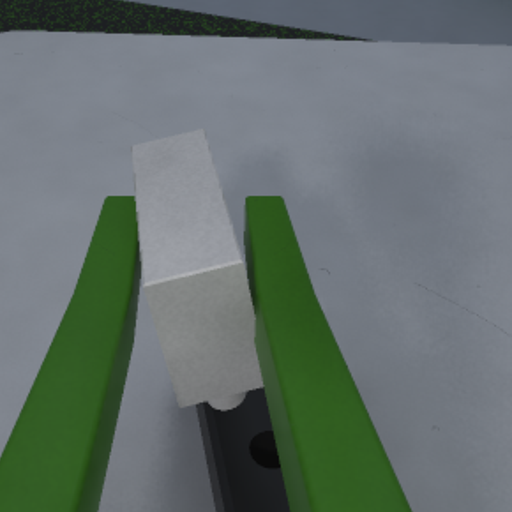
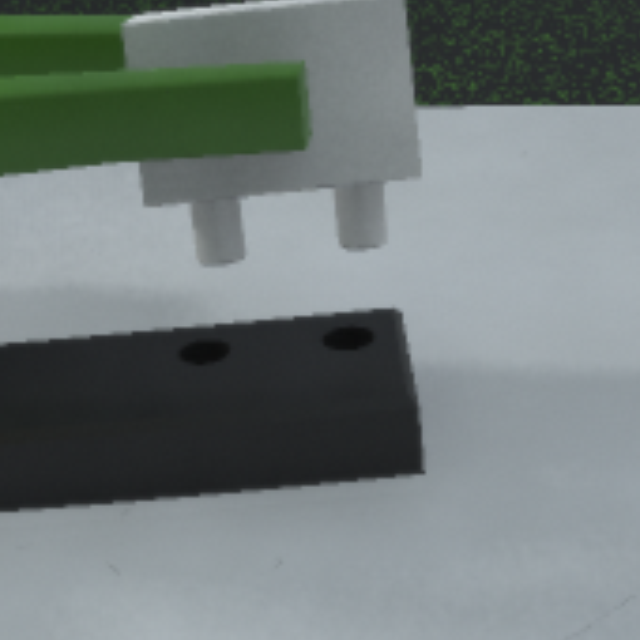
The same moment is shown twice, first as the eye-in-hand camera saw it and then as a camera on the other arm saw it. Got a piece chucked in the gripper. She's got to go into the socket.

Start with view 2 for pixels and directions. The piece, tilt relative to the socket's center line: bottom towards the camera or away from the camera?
Towards
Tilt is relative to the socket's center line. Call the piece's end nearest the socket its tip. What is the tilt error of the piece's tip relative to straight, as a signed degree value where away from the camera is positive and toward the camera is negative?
-12°
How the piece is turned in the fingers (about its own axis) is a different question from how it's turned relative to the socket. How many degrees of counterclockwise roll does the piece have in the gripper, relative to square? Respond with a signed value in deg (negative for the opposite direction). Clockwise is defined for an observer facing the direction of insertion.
7
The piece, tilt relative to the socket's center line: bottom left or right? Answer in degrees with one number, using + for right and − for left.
1
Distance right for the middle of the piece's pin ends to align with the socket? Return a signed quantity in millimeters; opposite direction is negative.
-4.4
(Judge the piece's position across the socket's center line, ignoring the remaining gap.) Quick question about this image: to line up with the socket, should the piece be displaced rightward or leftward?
It should be displaced leftward.
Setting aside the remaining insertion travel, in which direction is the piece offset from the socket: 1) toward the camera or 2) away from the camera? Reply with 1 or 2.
2
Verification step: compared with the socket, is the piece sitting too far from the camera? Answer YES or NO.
YES
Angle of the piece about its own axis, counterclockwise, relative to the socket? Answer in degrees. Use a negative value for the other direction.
-2
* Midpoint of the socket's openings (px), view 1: [256, 401]
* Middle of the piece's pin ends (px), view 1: [217, 348]
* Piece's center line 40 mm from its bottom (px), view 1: [179, 198]
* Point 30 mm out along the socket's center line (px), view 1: [262, 292]
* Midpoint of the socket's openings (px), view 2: [276, 345]
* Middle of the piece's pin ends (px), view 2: [292, 252]
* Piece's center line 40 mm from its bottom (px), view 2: [265, 10]
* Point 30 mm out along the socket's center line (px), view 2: [257, 173]
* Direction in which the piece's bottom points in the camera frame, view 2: [0.09, 0.98, 0.18]
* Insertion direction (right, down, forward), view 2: [0.05, 0.93, 0.37]
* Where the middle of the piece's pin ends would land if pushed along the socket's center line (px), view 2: [300, 320]
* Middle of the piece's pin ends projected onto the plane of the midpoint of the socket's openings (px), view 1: [216, 391]
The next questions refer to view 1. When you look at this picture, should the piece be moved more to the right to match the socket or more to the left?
right
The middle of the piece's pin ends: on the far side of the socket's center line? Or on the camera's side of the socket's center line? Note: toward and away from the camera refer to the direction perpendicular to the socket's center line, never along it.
Far side
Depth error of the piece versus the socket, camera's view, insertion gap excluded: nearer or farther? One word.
farther
